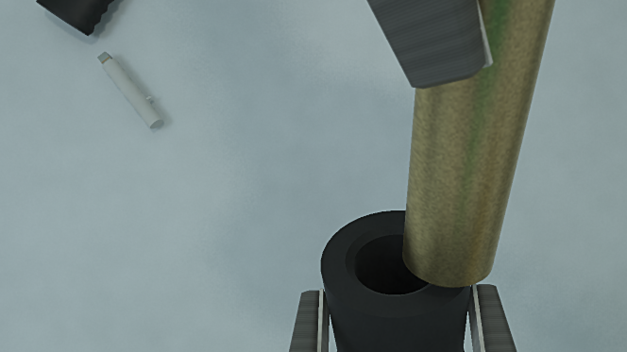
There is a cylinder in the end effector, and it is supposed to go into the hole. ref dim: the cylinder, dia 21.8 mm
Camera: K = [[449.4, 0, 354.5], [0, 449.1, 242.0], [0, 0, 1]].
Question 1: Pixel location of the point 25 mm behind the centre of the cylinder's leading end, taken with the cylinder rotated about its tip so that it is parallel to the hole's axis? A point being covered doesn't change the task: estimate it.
[451, 179]
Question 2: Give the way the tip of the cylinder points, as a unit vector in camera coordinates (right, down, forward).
[0.00, 0.80, 0.60]
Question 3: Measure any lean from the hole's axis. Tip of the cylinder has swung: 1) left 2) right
1
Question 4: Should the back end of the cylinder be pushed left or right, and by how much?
Left, 5°
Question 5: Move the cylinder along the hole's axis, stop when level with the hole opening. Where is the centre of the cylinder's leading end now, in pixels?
[445, 274]
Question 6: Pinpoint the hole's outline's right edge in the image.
[438, 257]
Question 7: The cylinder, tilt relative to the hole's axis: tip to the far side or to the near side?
Near side
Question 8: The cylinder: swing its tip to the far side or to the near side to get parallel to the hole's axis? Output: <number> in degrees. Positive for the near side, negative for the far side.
-6
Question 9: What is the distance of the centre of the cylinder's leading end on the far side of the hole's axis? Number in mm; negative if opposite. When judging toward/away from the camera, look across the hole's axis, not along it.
-5.9
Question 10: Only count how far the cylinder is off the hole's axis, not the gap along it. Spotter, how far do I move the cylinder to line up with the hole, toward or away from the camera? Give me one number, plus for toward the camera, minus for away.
-5.9 mm
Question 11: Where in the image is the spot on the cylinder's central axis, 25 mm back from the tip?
[460, 172]
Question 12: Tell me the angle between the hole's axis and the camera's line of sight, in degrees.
46
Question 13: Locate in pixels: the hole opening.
[395, 257]
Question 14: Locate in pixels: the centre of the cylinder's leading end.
[446, 263]
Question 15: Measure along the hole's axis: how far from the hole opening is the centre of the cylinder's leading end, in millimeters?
4.0 mm
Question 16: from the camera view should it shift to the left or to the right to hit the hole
to the left
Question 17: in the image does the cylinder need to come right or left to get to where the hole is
left
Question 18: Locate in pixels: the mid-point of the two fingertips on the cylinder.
[488, 47]
